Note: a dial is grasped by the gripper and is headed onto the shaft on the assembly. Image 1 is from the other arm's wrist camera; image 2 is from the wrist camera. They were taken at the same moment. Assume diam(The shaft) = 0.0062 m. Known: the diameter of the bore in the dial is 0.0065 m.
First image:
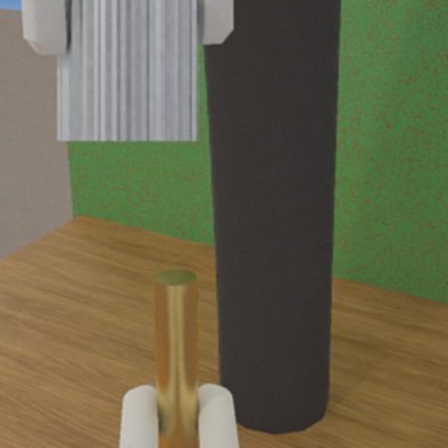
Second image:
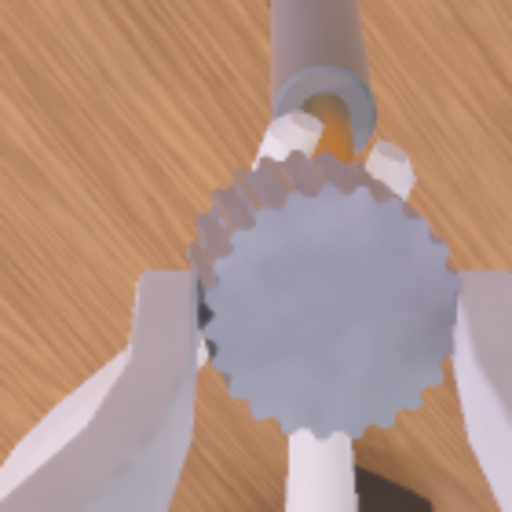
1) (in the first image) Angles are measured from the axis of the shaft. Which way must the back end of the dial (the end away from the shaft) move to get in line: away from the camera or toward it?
Toward it

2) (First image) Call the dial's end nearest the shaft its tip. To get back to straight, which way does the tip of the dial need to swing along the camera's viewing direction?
Away from the camera

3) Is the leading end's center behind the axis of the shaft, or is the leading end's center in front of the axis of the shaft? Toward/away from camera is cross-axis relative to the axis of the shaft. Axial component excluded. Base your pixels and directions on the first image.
Behind

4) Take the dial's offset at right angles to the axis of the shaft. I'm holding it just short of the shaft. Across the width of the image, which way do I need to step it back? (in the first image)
To the right.

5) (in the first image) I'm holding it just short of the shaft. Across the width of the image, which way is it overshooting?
To the left.
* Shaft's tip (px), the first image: x=175, y=277
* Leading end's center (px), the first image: x=128, y=140
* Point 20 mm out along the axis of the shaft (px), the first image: x=172, y=139
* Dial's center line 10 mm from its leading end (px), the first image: x=128, y=71
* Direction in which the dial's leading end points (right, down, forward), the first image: [0.00, 1.00, -0.01]
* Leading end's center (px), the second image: x=300, y=264
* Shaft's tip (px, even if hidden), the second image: x=336, y=261
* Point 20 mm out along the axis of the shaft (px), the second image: x=344, y=348
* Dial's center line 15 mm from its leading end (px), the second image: x=323, y=298
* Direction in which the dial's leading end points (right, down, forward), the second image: [-0.04, -0.21, 0.98]
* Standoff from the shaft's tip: 19 mm
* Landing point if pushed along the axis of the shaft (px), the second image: x=296, y=189
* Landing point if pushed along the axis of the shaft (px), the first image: x=132, y=263

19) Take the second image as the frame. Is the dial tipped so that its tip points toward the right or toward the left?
Its tip points toward the left.

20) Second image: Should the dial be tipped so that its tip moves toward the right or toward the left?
Its tip should move toward the right.
